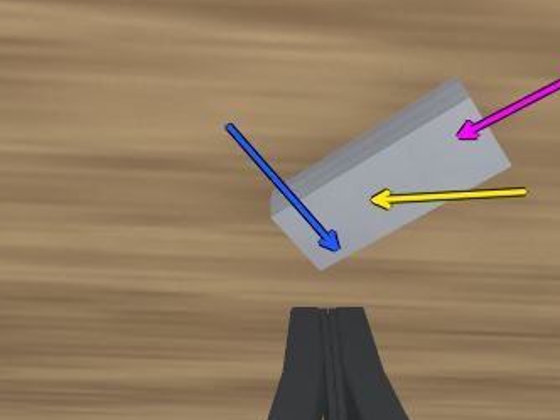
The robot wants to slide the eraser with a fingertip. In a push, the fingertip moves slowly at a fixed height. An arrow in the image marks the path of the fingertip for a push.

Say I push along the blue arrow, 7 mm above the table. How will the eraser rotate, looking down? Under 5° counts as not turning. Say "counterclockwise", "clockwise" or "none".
counterclockwise
